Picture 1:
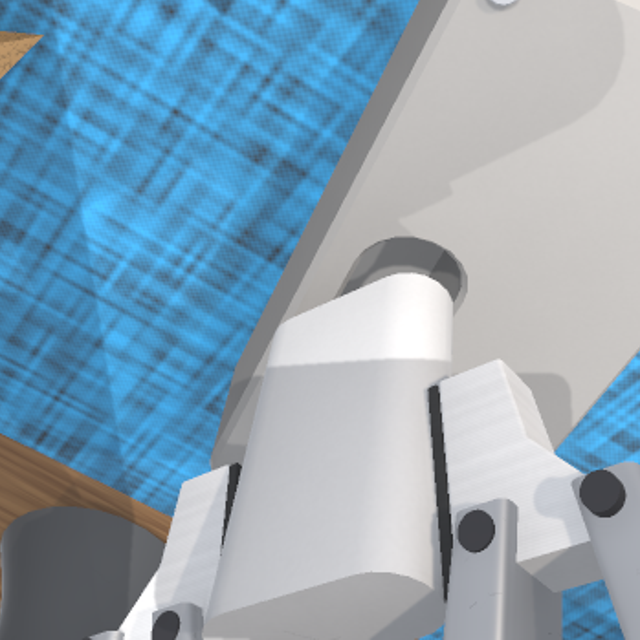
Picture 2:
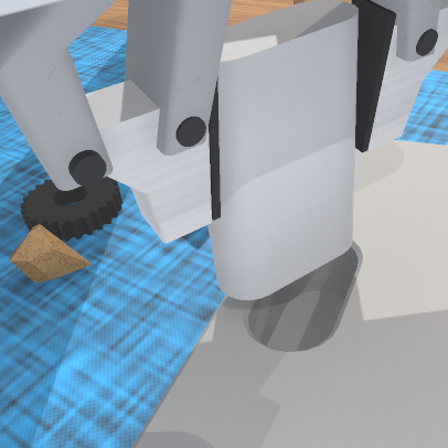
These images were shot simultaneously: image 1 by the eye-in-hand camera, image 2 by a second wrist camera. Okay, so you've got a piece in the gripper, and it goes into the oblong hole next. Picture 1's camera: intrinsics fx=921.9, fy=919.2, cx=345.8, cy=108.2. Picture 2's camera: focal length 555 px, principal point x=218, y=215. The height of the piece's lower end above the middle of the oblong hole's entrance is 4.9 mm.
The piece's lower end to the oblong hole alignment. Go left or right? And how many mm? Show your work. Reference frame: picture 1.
Tip at x=360, y=326, oblong hole at x=385, y=321
Gap along the axis ≈ 4.9 mm
Pushed straight in, it lands at x=363, y=305
Its miss has a component of 23.4 px left
Scale that way ≈ 5.94 px/mm
Offset = 23.4 / 5.94 = 3.9 mm
Answer: right, 3.9 mm

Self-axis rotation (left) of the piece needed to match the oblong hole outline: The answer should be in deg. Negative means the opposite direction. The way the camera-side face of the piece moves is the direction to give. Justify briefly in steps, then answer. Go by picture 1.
Across its tip, its midline runs from x=282, y=358 to x=445, y=290
Matched to the oblong hole, that would run from x=324, y=385 to x=400, y=259
So it's rolled about 33° right
Answer: 33

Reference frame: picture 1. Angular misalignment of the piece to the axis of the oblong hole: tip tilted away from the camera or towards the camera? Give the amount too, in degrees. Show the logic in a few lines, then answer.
Tip at x=360, y=326
30 mm back along its center line: x=339, y=485
If it were straight, that would be at x=341, y=482
The difference has a component of 2.9 px away from the camera
At about 4.75 px/mm, that's 2.9 / 4.75 = 0.6 mm
Its back end leans asin(0.6 / 30) = 1° that way, so its tip points towards the camera
Answer: towards, 1°

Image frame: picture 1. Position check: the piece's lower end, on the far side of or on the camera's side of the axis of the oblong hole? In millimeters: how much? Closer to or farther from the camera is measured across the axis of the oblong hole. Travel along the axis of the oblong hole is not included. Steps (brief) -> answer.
Picture 1: tip at x=360, y=326, oblong hole at x=385, y=321
Picture 2: tip at x=286, y=257, oblong hole at x=305, y=283
Let g be the gap along the axis, d the offset away from picture 1's camera, and s the offset to the right in picture 1
s ≈ -3.9 mm
In picture 1 it looks 1.1 mm out along the axis: 0.69 g + 0.72 d + 0.01 s = 1.1
In picture 2 it looks 5.7 mm out along the axis: 0.73 g - 0.68 d = 5.7
Solving: g = 4.9 mm, d = -3.1 mm
Answer: camera's side, 3.1 mm

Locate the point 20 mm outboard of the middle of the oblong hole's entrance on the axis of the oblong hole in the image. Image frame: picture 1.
x=376, y=414

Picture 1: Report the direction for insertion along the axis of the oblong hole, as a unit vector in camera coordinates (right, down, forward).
[0.10, -0.51, 0.86]

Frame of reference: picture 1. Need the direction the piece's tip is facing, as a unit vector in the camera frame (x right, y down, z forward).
[0.11, -0.52, 0.84]

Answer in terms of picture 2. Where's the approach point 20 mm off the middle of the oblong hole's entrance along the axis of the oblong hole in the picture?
x=303, y=207

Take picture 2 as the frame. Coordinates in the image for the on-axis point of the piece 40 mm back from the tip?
x=274, y=81

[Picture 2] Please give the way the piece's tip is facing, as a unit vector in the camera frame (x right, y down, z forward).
[0.12, 0.80, 0.59]

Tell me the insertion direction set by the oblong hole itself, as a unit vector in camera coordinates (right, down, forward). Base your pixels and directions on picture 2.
[0.11, 0.81, 0.58]

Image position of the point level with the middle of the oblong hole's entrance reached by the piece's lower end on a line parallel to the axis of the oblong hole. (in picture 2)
x=287, y=274

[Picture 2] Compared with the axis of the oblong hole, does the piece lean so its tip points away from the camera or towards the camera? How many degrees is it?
away, 1°

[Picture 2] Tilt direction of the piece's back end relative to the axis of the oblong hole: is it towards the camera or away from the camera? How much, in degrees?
towards, 1°

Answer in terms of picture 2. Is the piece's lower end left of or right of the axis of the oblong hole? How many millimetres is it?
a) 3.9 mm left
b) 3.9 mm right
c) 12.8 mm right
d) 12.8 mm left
a

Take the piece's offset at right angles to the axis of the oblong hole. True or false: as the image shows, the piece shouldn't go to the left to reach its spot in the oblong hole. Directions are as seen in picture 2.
True
